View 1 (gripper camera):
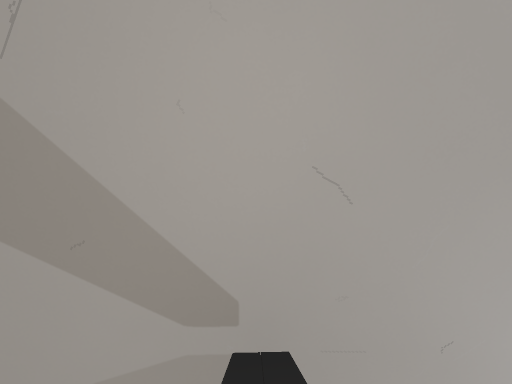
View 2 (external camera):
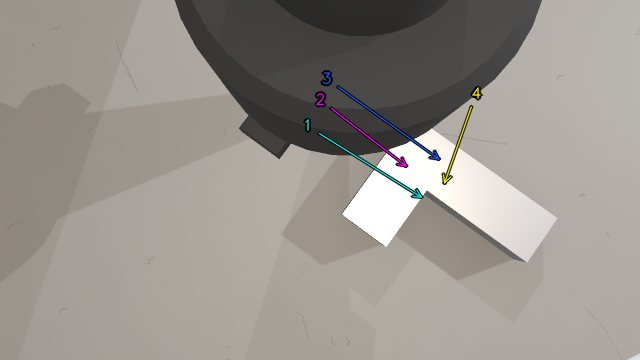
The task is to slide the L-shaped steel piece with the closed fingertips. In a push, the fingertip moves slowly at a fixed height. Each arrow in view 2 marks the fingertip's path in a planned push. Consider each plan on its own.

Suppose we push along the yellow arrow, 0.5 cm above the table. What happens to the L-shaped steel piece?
It slides along with almost no turn.

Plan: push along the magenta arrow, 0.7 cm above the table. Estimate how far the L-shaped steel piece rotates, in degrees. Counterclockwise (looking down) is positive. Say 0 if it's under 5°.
0
